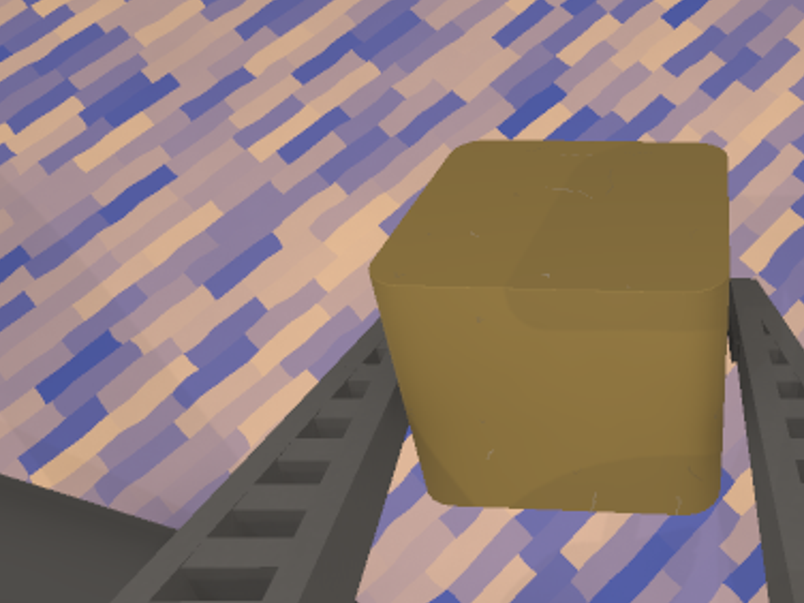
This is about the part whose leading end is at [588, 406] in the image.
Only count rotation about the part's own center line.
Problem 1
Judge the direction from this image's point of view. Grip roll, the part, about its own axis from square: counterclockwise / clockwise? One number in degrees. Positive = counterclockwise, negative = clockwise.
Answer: -5
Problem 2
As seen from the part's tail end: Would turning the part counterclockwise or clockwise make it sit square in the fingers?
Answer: Counterclockwise
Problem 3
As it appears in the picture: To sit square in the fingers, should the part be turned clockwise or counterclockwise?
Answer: Counterclockwise
